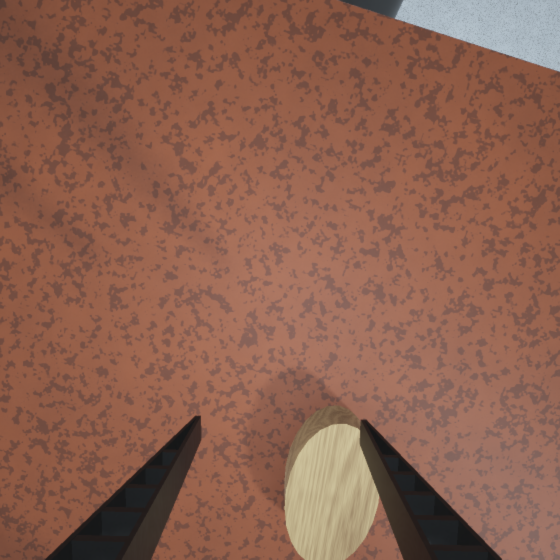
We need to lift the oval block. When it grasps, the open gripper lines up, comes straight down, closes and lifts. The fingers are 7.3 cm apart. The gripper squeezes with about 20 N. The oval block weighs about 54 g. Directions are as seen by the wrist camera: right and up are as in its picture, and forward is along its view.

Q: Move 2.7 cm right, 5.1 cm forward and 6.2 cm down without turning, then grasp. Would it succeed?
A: Yes
